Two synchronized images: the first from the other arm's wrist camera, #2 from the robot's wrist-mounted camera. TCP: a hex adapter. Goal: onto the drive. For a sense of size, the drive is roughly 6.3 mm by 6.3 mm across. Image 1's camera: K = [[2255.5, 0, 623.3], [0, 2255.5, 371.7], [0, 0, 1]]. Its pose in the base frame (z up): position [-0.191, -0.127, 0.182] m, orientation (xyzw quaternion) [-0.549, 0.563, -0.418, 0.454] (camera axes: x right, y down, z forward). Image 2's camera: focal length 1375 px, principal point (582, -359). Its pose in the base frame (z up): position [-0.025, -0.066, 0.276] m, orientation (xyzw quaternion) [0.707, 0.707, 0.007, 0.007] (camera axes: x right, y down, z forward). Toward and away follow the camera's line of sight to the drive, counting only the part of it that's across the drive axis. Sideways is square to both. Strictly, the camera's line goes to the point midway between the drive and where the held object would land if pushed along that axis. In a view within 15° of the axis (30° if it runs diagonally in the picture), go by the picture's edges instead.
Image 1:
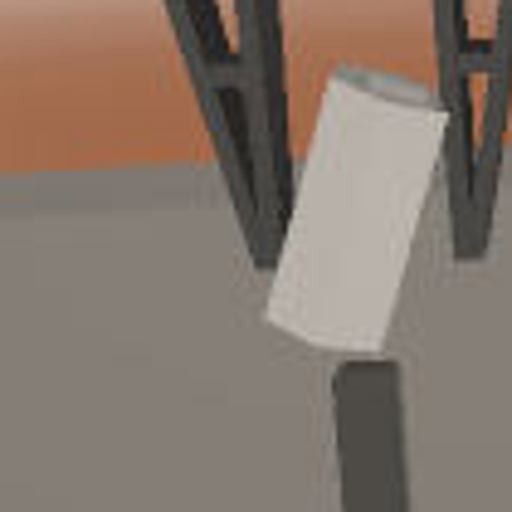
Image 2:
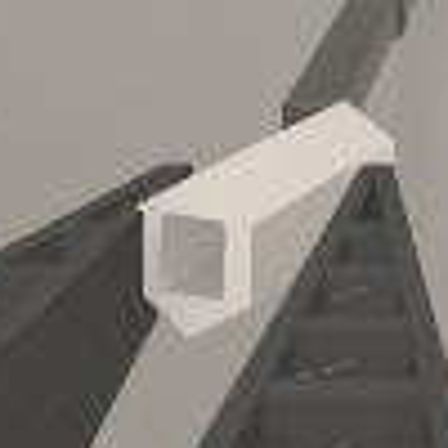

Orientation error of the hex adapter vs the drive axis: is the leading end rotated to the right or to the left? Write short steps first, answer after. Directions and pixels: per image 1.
Leading end at (326, 328)
20 mm back along its center line: (378, 145)
If it were straight, that would be at (309, 133)
The difference has a component of 66.9 px to the right
At about 10.1 px/mm, that's 66.9 / 10.1 = 6.6 mm
Its back end leans asin(6.6 / 20) = 19° that way, so its leading end points to the left
So: Left
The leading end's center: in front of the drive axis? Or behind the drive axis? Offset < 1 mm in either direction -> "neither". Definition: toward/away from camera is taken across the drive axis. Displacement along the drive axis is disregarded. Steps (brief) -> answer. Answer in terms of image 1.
Image 1: leading end at (326, 328), drive at (365, 366)
Image 2: leading end at (343, 166), drive at (311, 131)
Let g be the gap along the axis, d the offset away from image 1's camera, and s the offset to the right in image 1
s ≈ -3.7 mm
In image 1 it looks 4.2 mm out along the axis: 0.97 g + 0.23 d = 4.2
In image 2 it looks 1.6 mm out along the axis: 0.39 g + 0.74 d + 0.55 s = 1.6
Solving: g = 3.6 mm, d = 3.0 mm
So: Behind
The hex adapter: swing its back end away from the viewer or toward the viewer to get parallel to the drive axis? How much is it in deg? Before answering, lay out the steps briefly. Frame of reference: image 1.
If it were straight, the hex adapter would be seen about 78° from end-on
It's seen about 71° from end-on
Its back end leans 78 - 71 = 7° toward the viewer, so its leading end points away from the viewer
So: Away, 7°
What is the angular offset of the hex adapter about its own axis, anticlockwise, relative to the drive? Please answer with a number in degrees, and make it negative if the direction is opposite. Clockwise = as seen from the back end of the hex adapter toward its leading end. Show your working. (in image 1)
Across its leading end, its midline runs from (269, 311) to (382, 345)
Matched to the drive, that would run from (269, 311) to (382, 345)
So it's rolled about 0°
So: 0
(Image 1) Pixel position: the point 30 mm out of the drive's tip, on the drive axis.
(341, 70)
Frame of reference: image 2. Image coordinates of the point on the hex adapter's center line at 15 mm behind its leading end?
(263, 214)
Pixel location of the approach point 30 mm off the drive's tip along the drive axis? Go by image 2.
(242, 262)
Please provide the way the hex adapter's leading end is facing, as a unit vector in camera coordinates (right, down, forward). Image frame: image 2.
[0.35, 0.06, 0.94]
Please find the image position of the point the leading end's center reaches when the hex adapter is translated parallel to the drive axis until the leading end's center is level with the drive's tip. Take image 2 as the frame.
(349, 152)
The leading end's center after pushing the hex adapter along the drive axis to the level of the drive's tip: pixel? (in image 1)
(329, 363)
